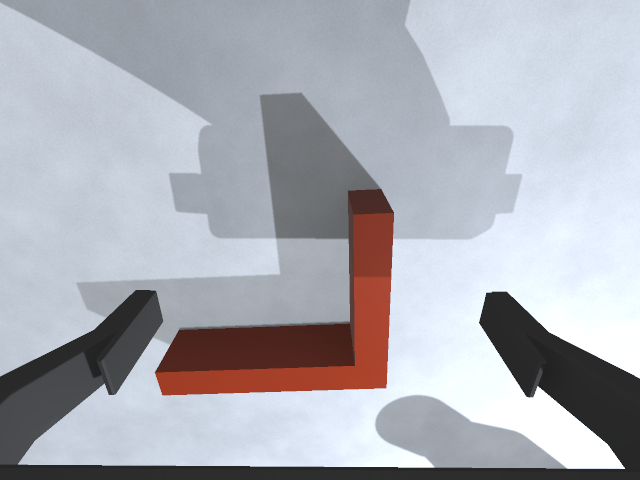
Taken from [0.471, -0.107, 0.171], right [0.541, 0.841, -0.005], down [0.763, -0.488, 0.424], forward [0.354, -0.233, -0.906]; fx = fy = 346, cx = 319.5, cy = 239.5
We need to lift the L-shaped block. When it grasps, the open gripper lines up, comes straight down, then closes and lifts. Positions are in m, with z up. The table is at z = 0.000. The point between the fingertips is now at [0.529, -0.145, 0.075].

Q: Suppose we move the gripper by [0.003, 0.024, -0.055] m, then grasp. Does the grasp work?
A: Yes.

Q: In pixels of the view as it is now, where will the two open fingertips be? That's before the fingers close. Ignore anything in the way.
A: [253, 215] and [484, 216]

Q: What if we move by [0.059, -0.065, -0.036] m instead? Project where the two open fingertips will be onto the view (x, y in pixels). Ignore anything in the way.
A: [177, 395] and [378, 397]

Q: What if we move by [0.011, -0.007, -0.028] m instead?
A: [195, 290] and [448, 291]
